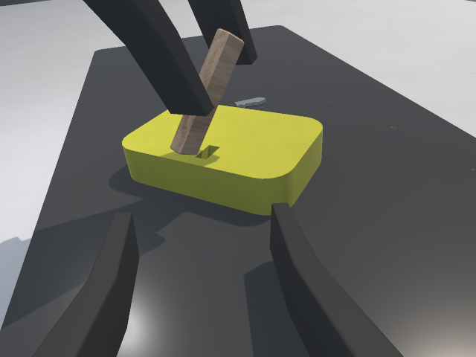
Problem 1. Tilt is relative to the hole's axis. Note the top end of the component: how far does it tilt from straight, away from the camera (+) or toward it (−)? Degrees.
13°

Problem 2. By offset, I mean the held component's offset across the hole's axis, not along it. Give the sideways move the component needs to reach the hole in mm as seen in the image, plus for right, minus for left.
+10 mm

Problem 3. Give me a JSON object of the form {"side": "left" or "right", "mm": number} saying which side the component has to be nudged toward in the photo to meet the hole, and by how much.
{"side": "right", "mm": 10}

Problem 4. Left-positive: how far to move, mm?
-10 mm

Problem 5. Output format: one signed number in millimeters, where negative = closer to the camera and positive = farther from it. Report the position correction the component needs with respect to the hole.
13

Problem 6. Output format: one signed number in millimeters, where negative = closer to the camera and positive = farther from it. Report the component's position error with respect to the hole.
-13

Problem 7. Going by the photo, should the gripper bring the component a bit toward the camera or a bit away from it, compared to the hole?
A bit away from the camera, 13 mm.

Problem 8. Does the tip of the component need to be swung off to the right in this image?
Yes.

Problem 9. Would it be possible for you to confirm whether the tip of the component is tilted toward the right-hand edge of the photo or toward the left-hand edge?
It is tilted toward the left-hand edge.
